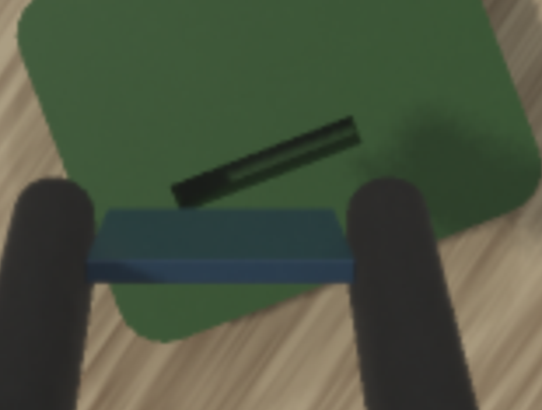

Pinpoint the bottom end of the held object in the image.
x=220, y=217
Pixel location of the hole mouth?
x=266, y=164
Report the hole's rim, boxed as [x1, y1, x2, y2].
[169, 115, 362, 214]
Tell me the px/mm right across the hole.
7.5
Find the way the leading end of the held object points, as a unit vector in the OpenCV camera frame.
[0.00, 0.01, 1.00]
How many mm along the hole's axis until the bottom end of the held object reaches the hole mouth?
Hard to tell from nearly end-on: roughly 29 to 54 mm. A side view would settle it.
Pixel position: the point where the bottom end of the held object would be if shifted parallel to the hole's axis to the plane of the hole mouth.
x=220, y=163
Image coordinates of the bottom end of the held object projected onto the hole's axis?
x=277, y=218
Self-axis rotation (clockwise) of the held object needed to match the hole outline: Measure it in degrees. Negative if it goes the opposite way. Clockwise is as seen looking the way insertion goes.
-21
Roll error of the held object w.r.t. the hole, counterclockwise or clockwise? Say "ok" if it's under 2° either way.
clockwise
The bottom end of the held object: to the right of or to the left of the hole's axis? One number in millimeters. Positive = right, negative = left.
-6.1
